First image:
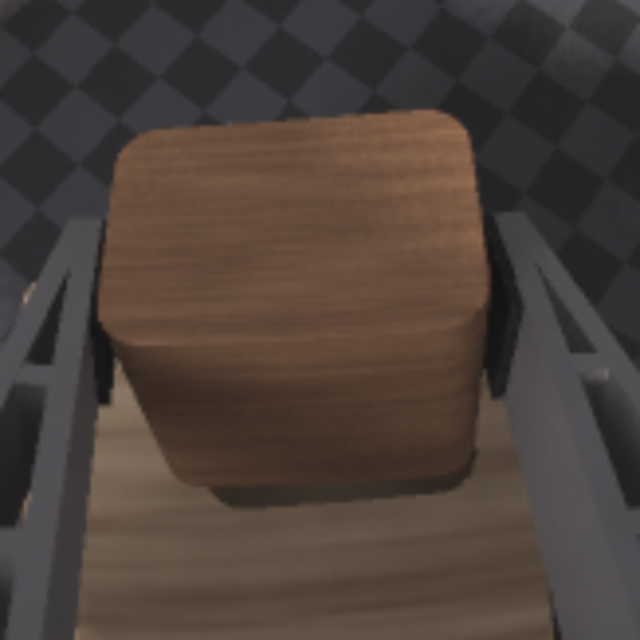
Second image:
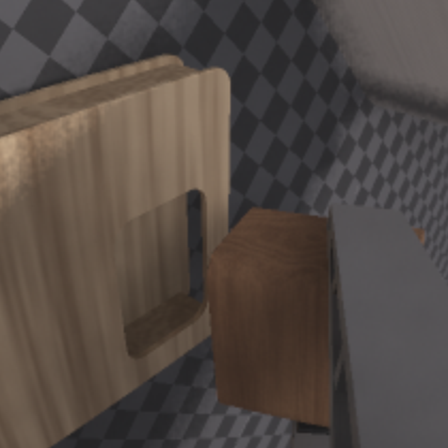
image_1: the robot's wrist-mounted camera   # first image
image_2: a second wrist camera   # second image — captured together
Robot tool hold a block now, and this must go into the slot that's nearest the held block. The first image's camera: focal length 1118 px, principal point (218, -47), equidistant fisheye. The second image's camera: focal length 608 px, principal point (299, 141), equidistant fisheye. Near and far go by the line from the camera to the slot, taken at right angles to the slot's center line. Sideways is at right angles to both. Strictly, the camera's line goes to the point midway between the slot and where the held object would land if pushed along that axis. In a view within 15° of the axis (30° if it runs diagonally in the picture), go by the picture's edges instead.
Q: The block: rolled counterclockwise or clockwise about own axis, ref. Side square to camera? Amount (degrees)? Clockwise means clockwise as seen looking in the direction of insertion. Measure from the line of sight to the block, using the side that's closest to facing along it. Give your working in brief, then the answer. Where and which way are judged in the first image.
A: Across its leading end, its midline runs from (169, 391) to (470, 374)
Square to the camera, that would run from (169, 408) to (466, 357)
So it's rolled about 8° clockwise
=> 8 degrees clockwise
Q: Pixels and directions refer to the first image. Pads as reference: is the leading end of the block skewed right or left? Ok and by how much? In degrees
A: 8 degrees right
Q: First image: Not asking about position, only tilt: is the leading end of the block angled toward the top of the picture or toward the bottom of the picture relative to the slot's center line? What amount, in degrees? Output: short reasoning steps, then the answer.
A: Leading end at (318, 385)
30 mm back along its center line: (295, 248)
If it were straight, that would be at (326, 337)
The difference has a component of 94.3 px toward the top of the picture
At about 9.92 px/mm, that's 94.3 / 9.92 = 9.5 mm
Its tail end leans asin(9.5 / 30) = 18° that way, so its leading end points toward the bottom of the picture
=> 18 degrees down
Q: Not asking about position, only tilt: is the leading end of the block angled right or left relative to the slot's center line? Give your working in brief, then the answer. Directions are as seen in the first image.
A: Leading end at (318, 385)
30 mm back along its center line: (295, 248)
If it were straight, that would be at (326, 337)
The difference has a component of 27.8 px left
At about 10.36 px/mm, that's 27.8 / 10.36 = 2.7 mm
Its tail end leans asin(2.7 / 30) = 5° that way, so its leading end points right
=> Right
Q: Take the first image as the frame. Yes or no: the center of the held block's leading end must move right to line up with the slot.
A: Yes
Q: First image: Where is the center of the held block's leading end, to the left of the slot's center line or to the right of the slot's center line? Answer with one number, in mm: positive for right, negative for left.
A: -3.0
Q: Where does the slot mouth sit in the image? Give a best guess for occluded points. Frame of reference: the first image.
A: (336, 406)
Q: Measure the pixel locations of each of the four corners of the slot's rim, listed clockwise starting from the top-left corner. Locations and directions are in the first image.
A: (197, 321), (460, 301), (480, 488), (205, 510)
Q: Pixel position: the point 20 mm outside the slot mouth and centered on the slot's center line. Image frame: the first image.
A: (343, 384)
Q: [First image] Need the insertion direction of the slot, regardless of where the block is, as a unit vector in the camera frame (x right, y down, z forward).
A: [0.06, 0.52, 0.85]
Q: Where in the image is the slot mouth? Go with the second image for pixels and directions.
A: (166, 276)
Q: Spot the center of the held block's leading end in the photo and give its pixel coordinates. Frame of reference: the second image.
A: (237, 306)
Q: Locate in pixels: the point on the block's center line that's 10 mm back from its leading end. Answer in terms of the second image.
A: (285, 315)
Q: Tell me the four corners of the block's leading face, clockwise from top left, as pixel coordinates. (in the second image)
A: (257, 199), (261, 340), (218, 412), (204, 259)
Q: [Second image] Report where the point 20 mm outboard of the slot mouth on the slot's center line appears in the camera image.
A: (234, 315)
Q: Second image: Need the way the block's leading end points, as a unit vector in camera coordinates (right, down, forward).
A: [-0.96, -0.10, 0.27]
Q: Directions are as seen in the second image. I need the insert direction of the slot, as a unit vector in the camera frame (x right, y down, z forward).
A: [-0.81, -0.27, 0.51]
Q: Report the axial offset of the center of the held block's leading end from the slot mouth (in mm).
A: 21.0
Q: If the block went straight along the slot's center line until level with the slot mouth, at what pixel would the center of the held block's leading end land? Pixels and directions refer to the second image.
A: (165, 266)
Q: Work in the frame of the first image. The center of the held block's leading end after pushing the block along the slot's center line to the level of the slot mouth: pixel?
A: (315, 408)
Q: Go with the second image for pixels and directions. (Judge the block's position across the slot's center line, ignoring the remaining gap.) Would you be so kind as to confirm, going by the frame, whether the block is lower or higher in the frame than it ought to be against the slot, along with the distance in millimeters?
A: Higher, 2.0 mm
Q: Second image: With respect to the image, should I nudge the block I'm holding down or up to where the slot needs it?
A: down
